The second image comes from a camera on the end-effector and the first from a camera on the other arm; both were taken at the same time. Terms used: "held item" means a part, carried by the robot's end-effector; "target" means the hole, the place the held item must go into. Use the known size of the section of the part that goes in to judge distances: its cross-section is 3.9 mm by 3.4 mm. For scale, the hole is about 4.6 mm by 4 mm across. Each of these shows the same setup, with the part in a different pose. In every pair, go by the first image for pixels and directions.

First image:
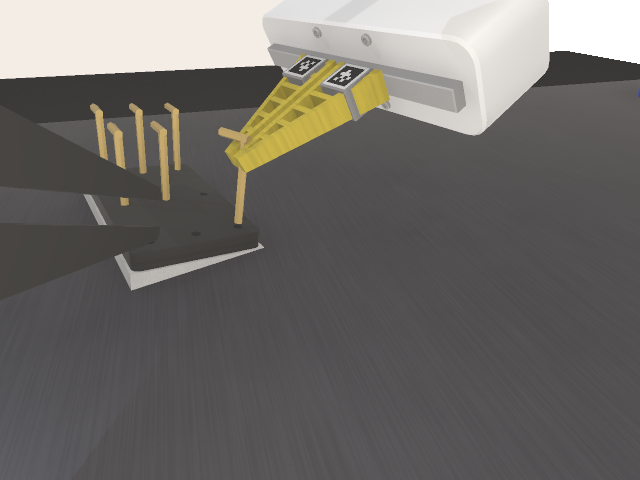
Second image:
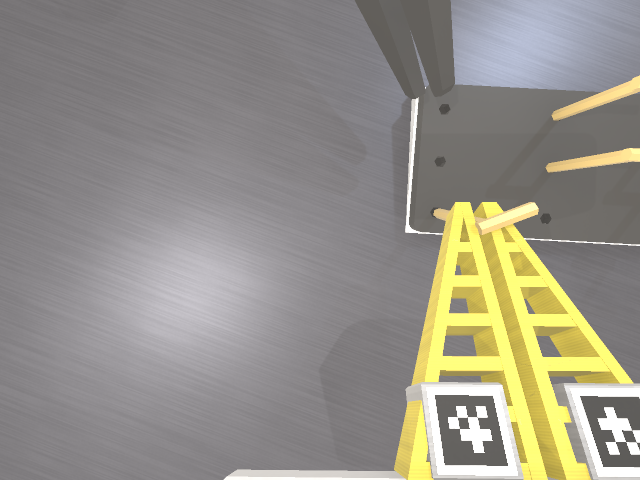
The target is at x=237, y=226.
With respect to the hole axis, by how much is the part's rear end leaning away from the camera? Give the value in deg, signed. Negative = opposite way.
1
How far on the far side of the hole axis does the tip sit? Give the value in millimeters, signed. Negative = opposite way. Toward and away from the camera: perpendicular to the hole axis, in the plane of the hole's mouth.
0.3

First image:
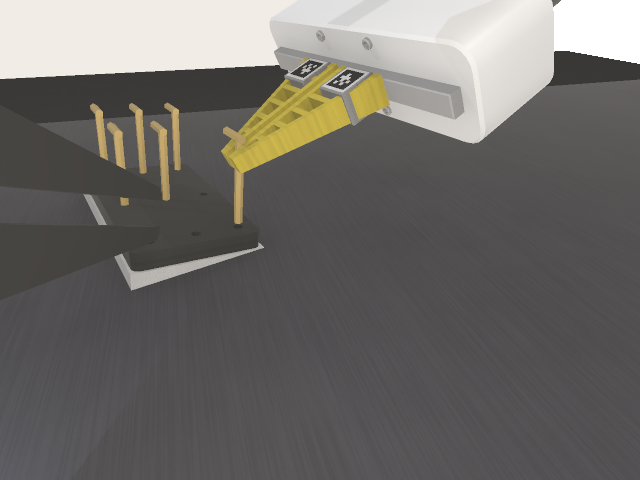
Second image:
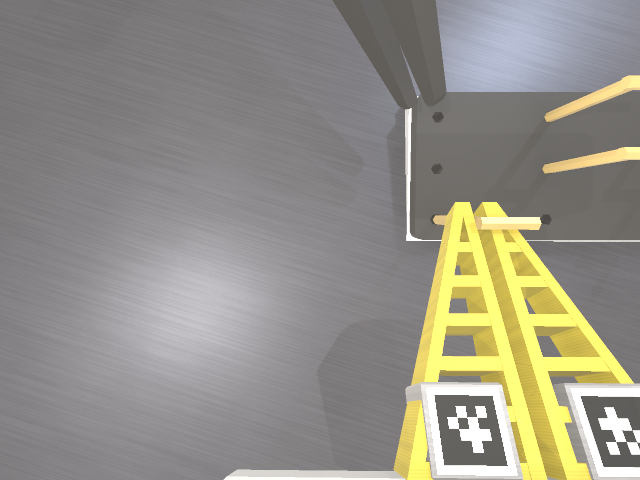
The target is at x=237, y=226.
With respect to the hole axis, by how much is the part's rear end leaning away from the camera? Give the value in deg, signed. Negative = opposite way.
0
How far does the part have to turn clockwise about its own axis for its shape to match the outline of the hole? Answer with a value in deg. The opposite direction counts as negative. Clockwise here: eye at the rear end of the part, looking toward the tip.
0
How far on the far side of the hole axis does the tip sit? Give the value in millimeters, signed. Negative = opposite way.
0.0

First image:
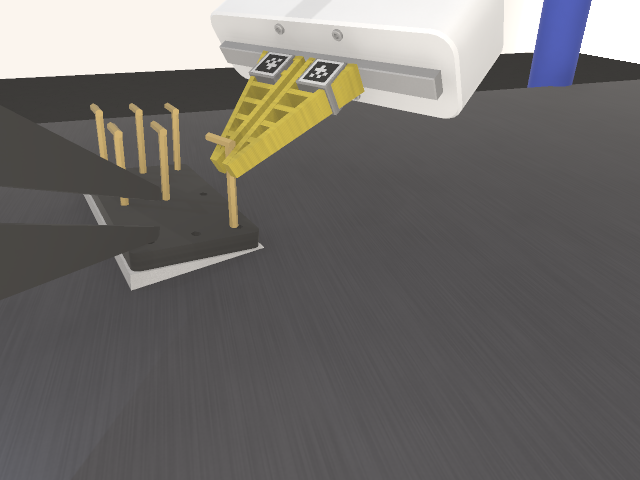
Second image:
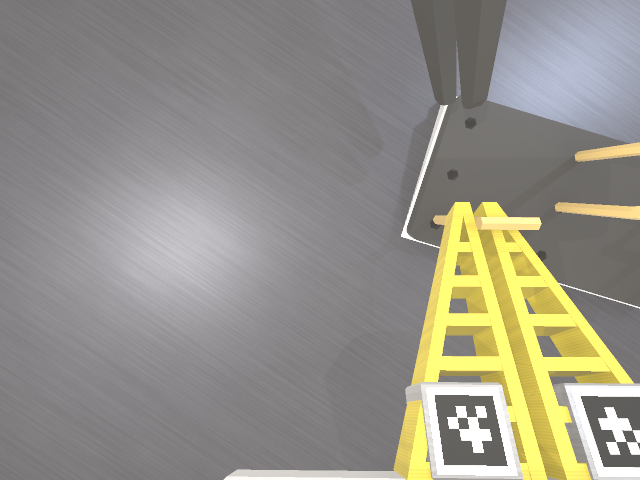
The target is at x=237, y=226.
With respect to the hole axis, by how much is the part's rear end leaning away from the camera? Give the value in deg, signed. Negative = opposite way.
-2
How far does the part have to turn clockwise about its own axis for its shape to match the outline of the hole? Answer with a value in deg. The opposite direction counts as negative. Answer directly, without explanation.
16
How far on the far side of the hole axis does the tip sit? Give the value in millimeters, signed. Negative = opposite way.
-0.7

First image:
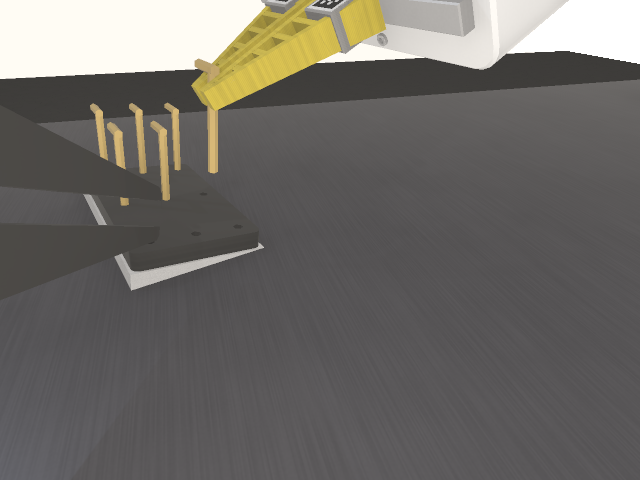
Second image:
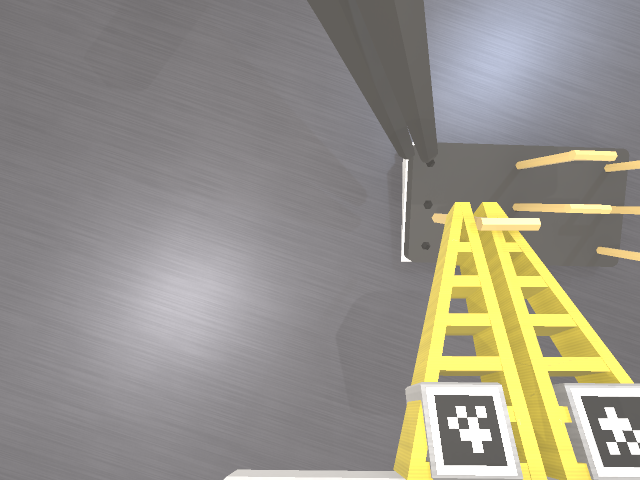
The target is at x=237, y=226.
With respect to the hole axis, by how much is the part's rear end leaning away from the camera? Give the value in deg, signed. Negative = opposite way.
-1
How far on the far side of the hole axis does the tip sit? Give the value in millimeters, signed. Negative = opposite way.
-12.1

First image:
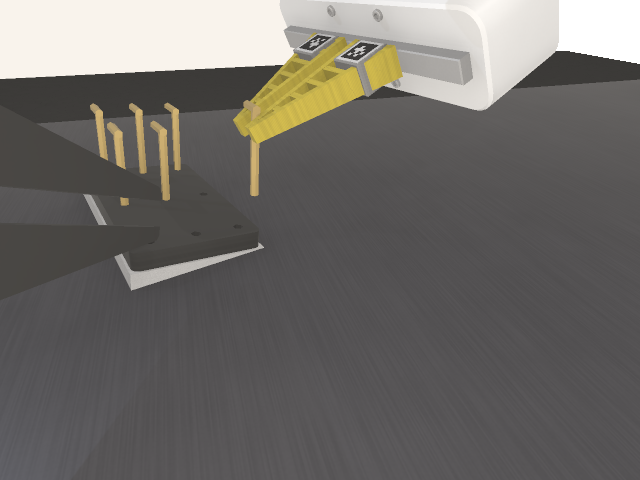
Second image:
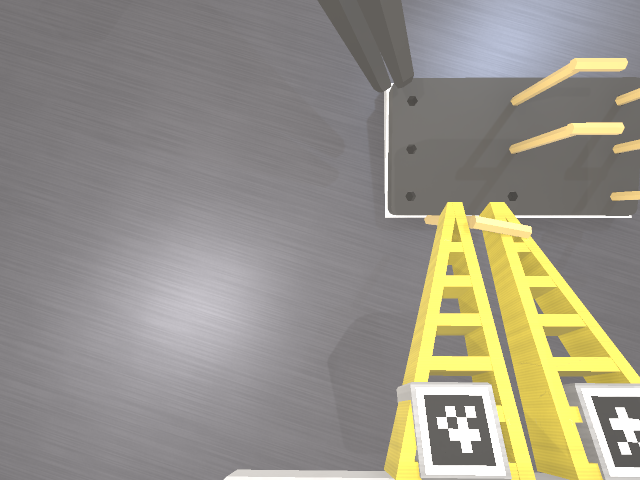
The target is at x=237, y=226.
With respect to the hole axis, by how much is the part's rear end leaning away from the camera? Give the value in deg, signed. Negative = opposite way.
2
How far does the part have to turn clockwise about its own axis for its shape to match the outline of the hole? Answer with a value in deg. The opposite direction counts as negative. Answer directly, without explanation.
-10
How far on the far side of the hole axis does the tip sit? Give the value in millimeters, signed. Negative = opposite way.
7.6

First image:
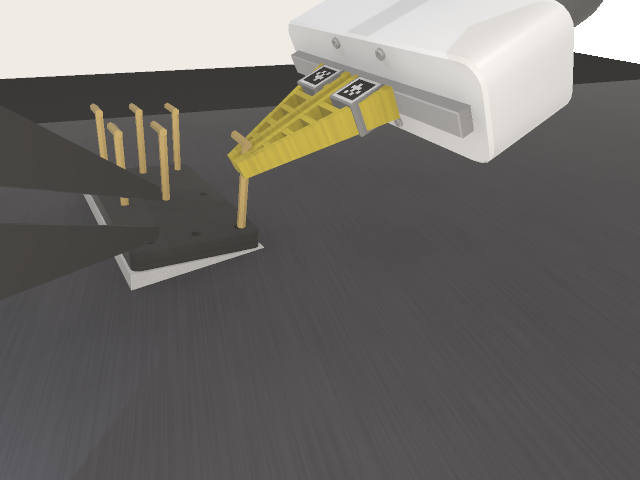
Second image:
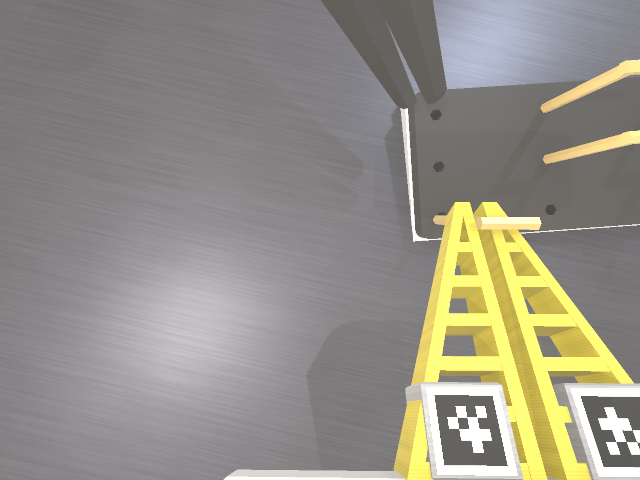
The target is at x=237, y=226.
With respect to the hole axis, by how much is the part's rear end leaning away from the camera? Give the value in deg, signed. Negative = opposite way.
-1
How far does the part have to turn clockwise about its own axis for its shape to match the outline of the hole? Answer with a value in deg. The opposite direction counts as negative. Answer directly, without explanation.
-4
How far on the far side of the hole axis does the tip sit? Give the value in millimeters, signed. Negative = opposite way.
-1.4
